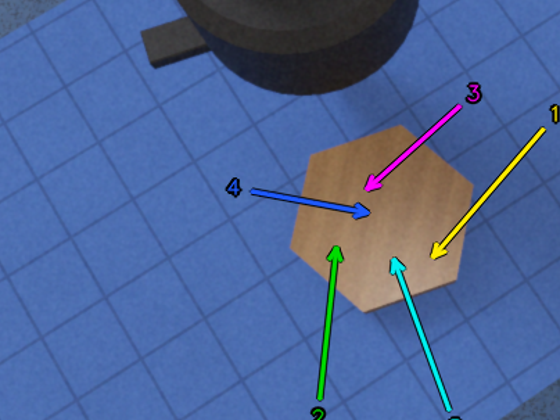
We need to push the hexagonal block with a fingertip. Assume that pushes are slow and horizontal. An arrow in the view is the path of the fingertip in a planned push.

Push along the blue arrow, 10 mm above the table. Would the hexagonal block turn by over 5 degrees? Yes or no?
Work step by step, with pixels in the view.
The push goes from (252, 191) to (367, 212).
In the view, it goes mostly right.
The center of mass is at (383, 219).
The push's line passes through the center of mass.
Pushing right, through the center of mass, slides it with almost no turn.
Answer: No
